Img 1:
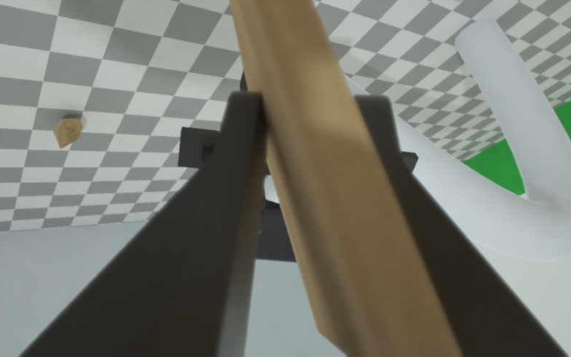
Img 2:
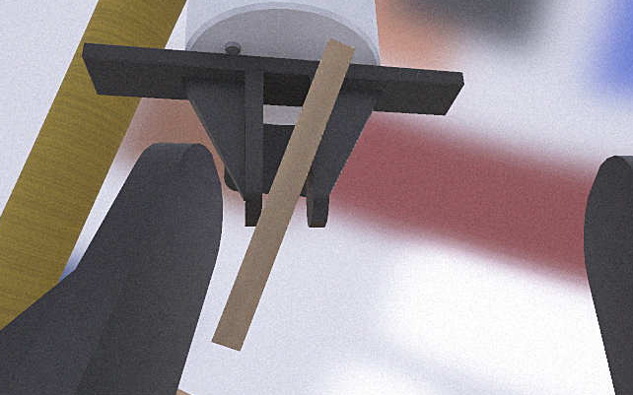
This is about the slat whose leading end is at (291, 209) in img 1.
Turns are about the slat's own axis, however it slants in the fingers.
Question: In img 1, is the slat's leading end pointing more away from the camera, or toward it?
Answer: Away
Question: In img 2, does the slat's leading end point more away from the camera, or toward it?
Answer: Toward
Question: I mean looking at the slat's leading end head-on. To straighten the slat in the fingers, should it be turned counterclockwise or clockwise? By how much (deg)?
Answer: 19.8° counterclockwise
